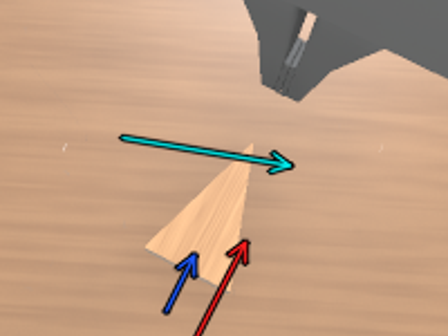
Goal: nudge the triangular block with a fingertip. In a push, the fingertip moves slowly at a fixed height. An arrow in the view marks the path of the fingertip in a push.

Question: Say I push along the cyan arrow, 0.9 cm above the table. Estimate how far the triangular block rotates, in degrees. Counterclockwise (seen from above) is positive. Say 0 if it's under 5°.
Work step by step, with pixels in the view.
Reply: The push goes from (122, 137) to (289, 165).
In the view, it goes mostly right.
The center of mass is at (209, 228).
The push's line passes above the center of mass.
Pushing right, above the center of mass, turns it clockwise.
Answer: -32
